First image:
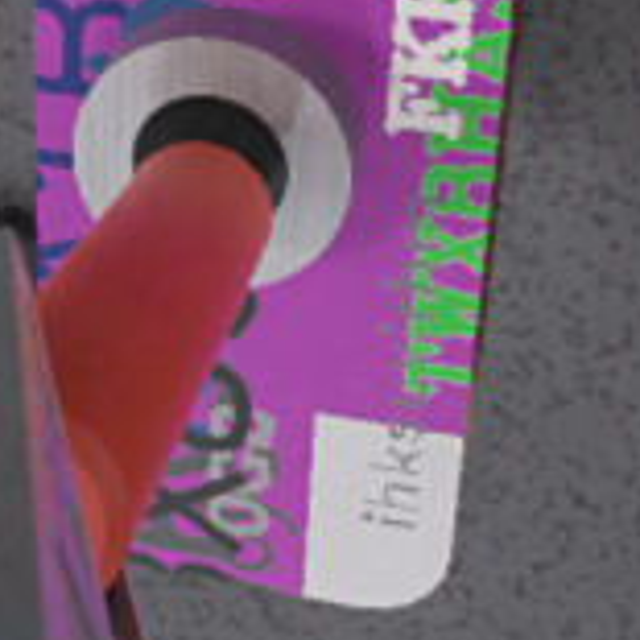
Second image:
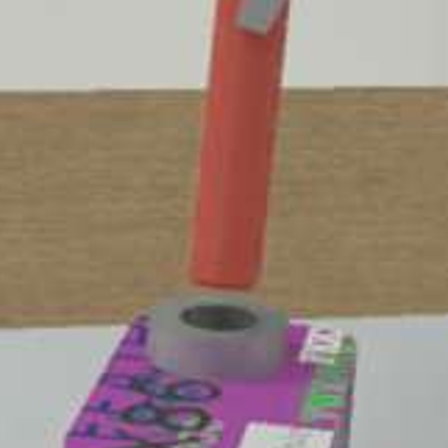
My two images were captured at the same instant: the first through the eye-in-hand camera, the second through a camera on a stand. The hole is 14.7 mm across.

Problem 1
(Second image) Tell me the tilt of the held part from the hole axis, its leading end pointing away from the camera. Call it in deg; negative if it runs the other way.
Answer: -12.3
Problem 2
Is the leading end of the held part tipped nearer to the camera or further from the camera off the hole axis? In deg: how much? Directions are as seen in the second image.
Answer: Nearer, 12.3°
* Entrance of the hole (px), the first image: (208, 167)
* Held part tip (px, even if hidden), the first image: (200, 211)
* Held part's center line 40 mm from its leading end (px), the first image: (94, 381)
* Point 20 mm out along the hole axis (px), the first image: (160, 279)
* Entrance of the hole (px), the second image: (219, 317)
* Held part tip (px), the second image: (222, 286)
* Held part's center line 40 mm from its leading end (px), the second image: (246, 61)
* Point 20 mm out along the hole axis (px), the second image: (225, 211)
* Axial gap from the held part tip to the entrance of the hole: 6 mm
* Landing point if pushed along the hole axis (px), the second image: (220, 319)
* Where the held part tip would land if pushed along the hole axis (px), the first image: (214, 178)
